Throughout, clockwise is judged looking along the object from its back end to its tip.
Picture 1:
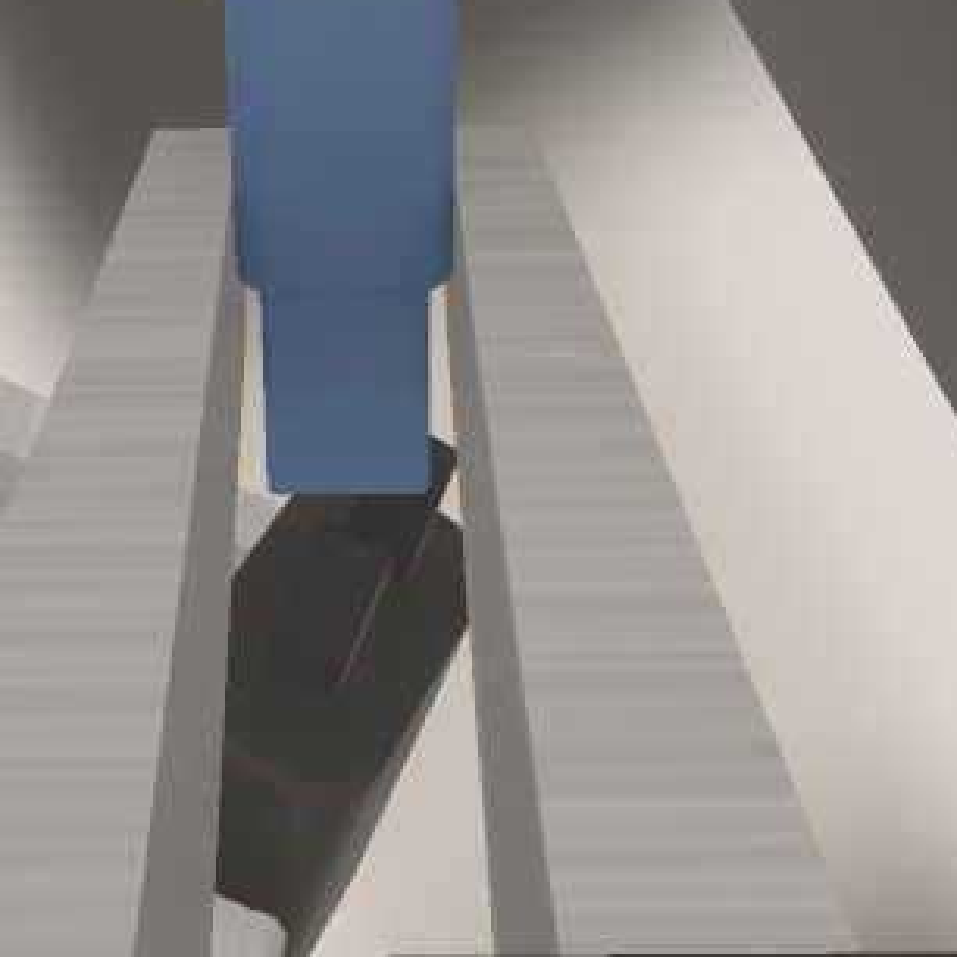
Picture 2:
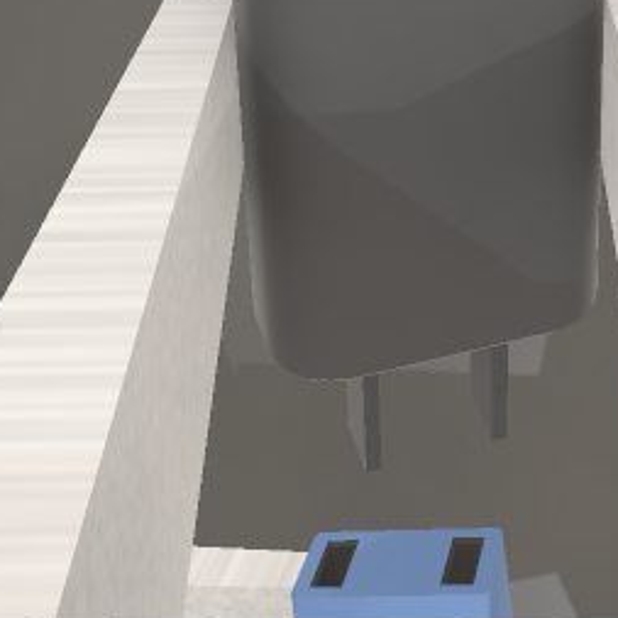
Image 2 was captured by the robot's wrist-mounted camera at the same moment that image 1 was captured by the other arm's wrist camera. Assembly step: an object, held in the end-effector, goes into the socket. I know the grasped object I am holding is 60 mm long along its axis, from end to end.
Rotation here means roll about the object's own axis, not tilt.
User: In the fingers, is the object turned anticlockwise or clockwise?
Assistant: anticlockwise
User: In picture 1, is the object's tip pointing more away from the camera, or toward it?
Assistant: toward
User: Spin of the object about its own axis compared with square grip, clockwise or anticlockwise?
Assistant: anticlockwise
